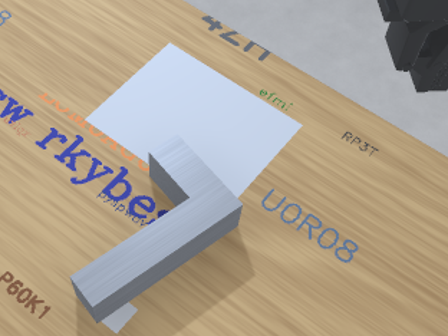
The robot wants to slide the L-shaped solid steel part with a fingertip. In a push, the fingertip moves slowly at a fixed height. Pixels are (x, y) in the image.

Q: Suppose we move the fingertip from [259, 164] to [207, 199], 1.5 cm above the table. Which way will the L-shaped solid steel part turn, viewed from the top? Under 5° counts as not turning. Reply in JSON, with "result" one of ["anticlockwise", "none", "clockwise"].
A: {"result": "none"}
